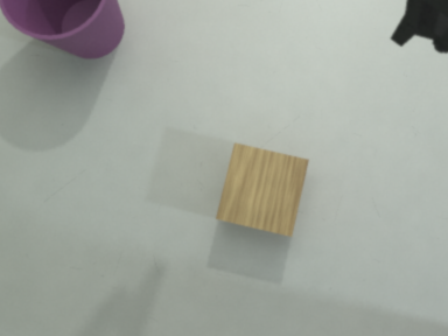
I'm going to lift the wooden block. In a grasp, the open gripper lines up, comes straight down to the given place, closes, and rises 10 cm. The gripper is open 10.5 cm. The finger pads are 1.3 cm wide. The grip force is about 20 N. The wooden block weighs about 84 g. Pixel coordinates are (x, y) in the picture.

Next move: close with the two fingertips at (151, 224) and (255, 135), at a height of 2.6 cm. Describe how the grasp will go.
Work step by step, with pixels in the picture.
Way in: clear.
The fingers overlap it by 1.6 cm from their tips.
They meet a corner or a slope.
That's too steep for friction to hold.
Answer: It slips out as the fingers close.
